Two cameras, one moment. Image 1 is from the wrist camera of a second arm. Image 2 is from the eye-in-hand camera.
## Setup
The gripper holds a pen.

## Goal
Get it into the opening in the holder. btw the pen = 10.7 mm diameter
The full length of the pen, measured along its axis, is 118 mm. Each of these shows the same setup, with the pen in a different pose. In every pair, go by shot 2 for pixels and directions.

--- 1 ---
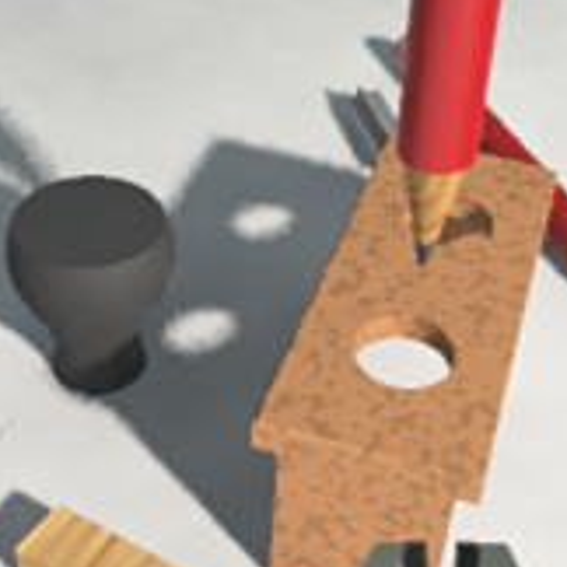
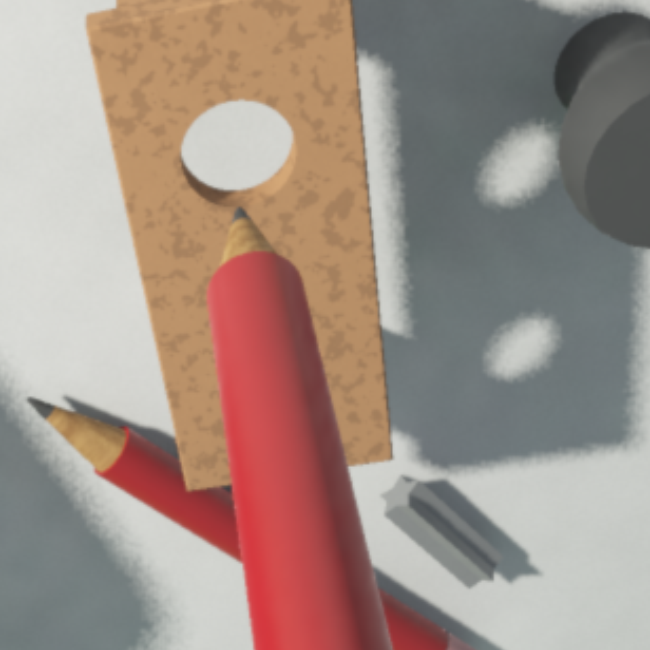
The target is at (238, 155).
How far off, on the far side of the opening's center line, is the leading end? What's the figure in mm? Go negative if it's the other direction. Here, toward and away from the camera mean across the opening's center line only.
-2.5
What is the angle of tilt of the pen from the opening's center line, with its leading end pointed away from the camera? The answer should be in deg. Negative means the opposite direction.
1
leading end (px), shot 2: (239, 211)
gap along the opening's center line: 19.5 mm

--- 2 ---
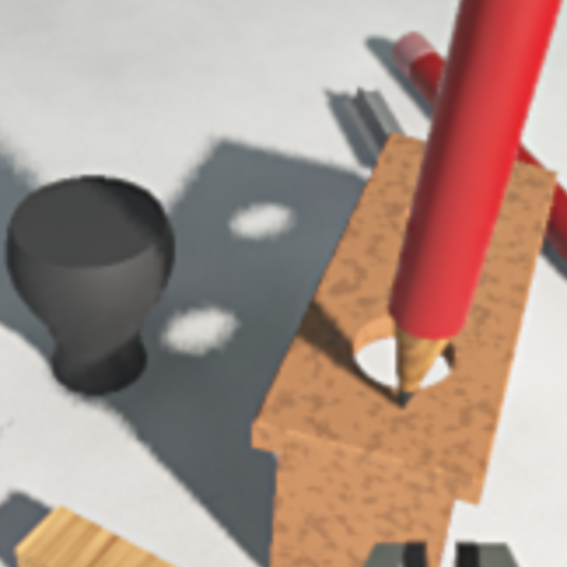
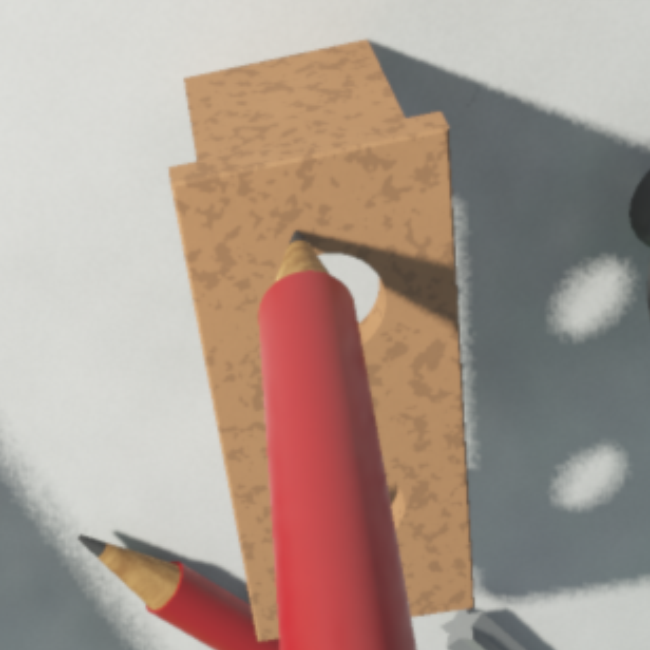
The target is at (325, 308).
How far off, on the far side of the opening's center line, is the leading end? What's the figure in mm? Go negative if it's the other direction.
-11.4
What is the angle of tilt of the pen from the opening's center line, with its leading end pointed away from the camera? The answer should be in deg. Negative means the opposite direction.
1
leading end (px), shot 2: (297, 234)
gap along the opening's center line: 0.2 mm

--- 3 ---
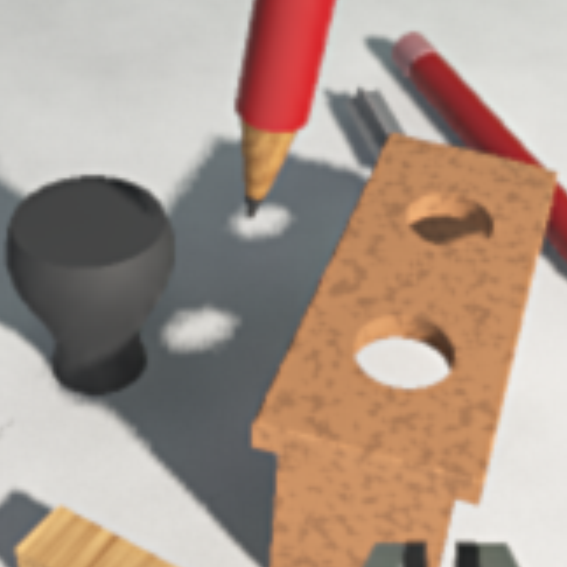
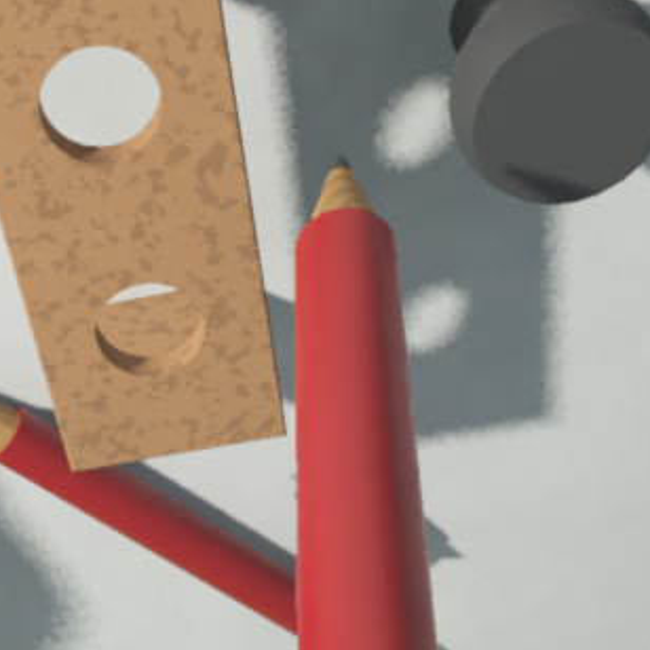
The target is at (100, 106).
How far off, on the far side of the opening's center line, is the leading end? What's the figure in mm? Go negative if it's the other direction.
6.7
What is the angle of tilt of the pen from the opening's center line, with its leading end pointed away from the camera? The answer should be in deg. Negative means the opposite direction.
-2
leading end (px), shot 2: (339, 158)
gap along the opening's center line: 12.8 mm

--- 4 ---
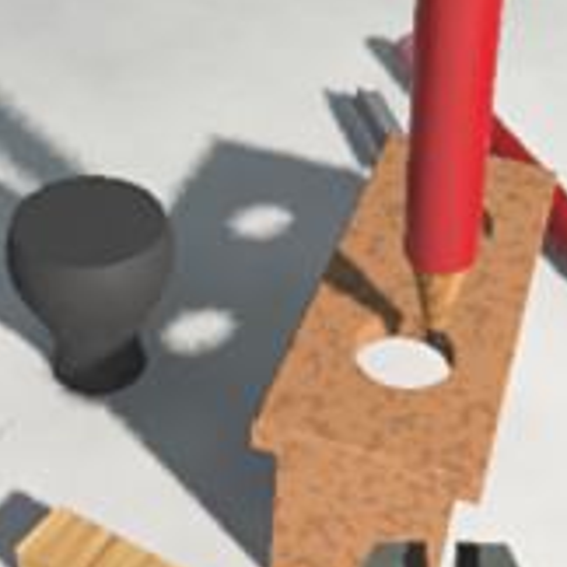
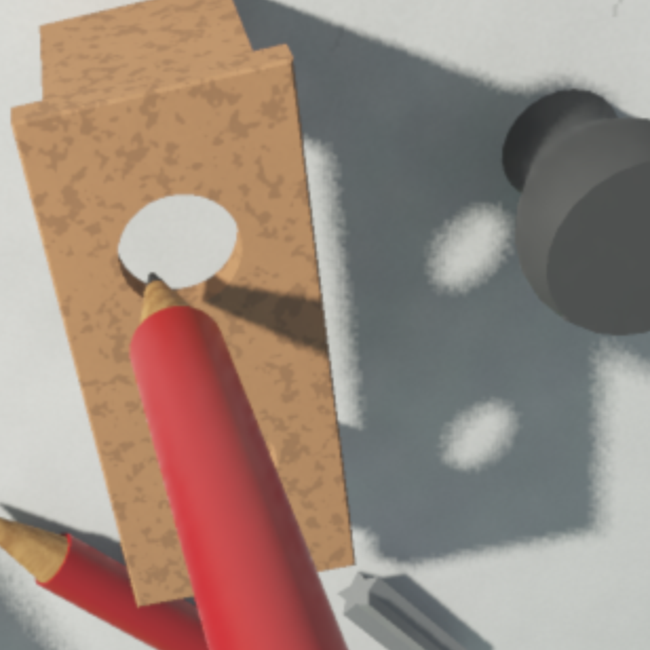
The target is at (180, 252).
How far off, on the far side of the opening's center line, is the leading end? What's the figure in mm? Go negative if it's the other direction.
2.3
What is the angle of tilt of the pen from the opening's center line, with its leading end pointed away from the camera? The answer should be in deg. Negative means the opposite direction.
2
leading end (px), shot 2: (152, 275)
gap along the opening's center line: 0.2 mm

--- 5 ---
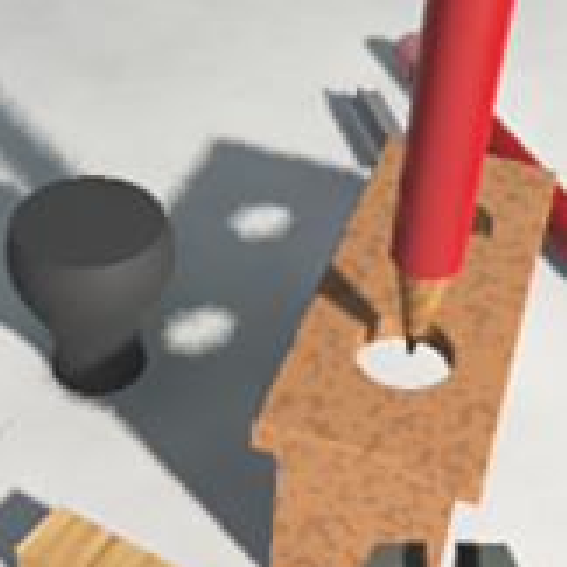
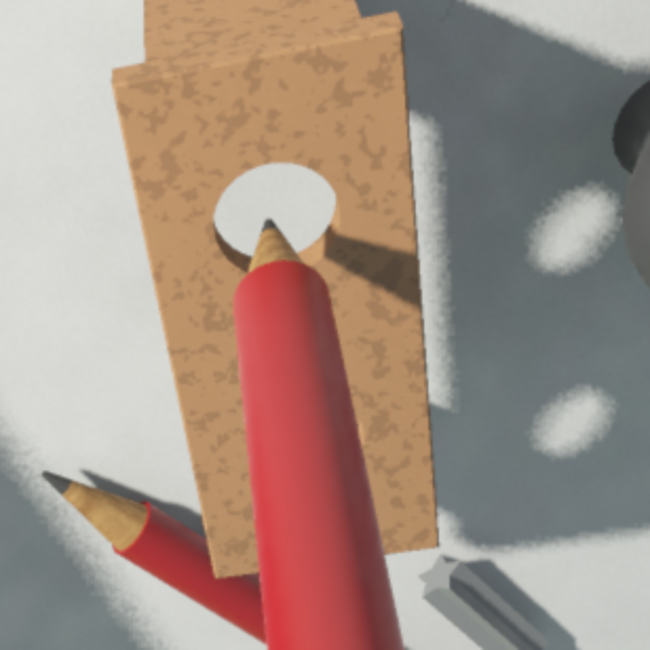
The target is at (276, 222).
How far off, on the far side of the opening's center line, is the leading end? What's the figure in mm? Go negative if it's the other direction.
-0.3
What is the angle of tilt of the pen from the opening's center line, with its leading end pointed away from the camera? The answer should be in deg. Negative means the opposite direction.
0
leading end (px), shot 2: (268, 221)
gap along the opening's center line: 0.2 mm
